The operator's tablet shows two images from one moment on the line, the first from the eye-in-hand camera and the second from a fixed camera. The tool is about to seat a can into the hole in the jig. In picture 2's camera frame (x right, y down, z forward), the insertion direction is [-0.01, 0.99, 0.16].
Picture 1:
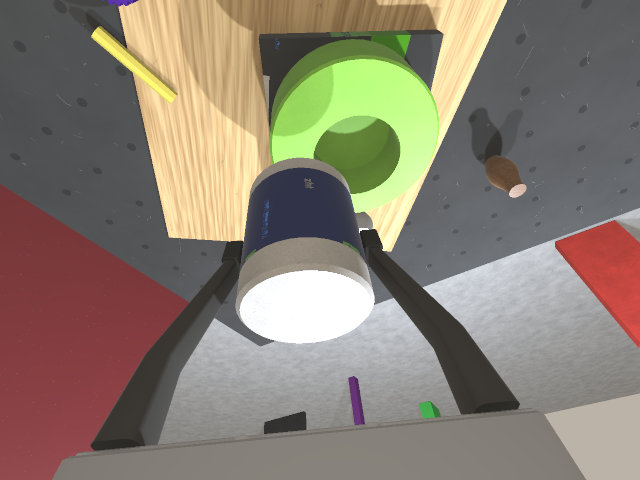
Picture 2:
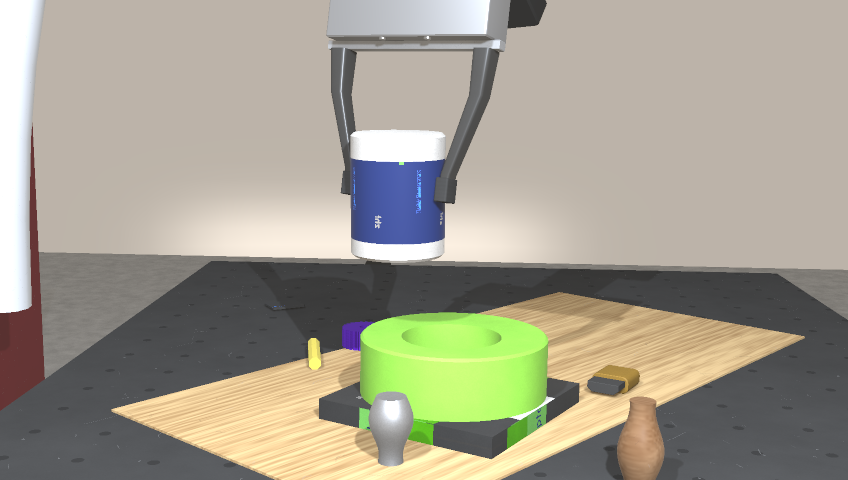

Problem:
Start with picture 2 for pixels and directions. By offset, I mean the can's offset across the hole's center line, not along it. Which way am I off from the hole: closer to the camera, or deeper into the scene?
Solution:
Deeper into the scene.
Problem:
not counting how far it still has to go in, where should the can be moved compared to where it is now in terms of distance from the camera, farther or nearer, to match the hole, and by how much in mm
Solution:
nearer, 24.4 mm
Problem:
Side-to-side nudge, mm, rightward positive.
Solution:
36.2 mm
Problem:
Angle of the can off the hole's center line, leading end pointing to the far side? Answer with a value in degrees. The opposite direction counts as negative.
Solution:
1
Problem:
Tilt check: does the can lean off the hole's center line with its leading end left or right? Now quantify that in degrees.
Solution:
0 deg
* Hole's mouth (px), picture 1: x=356, y=158
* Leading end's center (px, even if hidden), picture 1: x=300, y=200
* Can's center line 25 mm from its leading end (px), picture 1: x=301, y=227
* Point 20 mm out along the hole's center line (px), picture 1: x=361, y=173
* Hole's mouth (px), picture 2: x=451, y=336
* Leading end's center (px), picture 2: x=397, y=254
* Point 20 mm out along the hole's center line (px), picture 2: x=452, y=306
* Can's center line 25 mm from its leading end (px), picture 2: x=397, y=217
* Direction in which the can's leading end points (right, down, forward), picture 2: [-0.01, 0.99, 0.17]
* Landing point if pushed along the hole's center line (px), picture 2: x=397, y=326
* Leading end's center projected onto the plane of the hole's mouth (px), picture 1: x=298, y=159
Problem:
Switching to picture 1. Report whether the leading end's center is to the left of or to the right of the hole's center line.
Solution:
Left
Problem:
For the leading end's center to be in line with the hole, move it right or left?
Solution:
Right
